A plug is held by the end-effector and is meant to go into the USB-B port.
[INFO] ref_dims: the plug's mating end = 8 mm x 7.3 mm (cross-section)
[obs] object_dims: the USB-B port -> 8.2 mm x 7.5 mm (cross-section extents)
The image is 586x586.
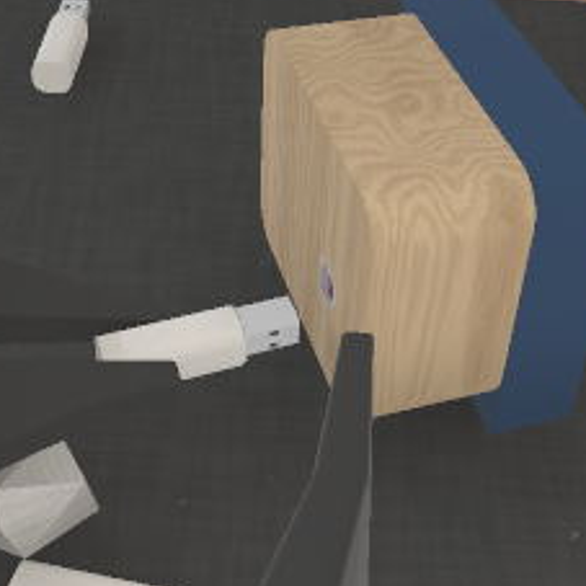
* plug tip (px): (293, 320)
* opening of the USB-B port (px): (327, 285)
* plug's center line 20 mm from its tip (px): (201, 343)
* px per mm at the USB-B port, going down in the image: 4.8
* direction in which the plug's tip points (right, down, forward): [0.92, -0.19, 0.34]
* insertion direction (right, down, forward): [0.94, -0.15, 0.30]
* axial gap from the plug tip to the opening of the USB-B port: 8 mm
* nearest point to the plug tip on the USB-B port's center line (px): (290, 292)
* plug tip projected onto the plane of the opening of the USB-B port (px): (329, 313)

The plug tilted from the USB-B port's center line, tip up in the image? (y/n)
yes

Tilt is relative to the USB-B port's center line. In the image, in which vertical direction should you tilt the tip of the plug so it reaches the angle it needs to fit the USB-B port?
Down

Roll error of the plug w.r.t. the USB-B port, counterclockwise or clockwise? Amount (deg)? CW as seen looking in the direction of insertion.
Unclear from this view: somewhere between 25 degrees clockwise and 7 degrees counterclockwise. A closer look or another angle would help.
